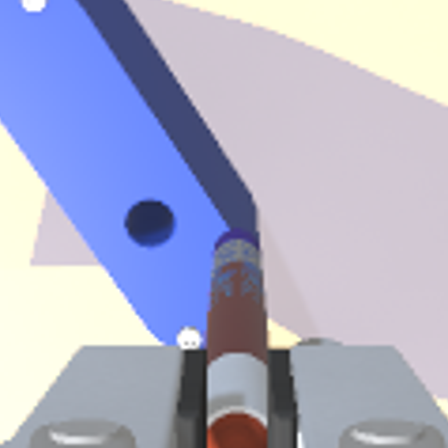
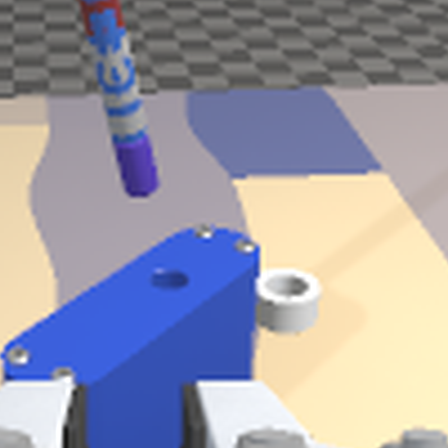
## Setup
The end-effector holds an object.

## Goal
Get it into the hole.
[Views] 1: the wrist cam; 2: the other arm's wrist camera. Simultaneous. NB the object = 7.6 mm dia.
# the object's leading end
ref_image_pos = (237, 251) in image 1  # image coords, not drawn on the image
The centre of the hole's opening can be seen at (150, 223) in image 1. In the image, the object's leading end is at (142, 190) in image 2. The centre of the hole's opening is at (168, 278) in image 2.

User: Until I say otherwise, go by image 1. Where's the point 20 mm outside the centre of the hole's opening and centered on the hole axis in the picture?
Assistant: (146, 268)
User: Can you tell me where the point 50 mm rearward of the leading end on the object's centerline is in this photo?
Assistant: (237, 306)
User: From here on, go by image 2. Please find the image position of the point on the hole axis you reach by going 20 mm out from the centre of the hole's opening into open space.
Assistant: (171, 190)
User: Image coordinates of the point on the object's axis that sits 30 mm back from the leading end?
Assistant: (111, 58)
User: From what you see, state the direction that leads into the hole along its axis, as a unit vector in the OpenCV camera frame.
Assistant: [-0.01, 0.80, 0.60]
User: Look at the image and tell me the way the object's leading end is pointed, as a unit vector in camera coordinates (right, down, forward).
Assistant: [0.20, 0.73, 0.66]
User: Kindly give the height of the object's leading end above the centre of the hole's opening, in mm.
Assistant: 13.7 mm
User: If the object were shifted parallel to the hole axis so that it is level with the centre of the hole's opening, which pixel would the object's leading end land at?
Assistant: (141, 247)
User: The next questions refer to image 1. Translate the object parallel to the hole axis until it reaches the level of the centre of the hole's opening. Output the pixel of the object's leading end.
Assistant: (236, 221)
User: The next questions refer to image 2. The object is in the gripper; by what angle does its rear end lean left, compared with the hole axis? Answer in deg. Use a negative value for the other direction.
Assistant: +12
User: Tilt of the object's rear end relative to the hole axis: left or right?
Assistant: left
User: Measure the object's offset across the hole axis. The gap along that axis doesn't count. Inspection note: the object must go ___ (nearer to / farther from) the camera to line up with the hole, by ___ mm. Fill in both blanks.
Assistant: Nearer to, 13.1 mm
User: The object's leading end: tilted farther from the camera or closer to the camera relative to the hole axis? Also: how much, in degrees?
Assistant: farther, 6°
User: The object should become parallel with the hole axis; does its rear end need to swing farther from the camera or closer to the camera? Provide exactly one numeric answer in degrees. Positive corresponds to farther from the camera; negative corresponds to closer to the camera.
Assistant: +6
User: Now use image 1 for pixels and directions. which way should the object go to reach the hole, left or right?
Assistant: left
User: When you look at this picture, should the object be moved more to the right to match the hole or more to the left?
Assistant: left
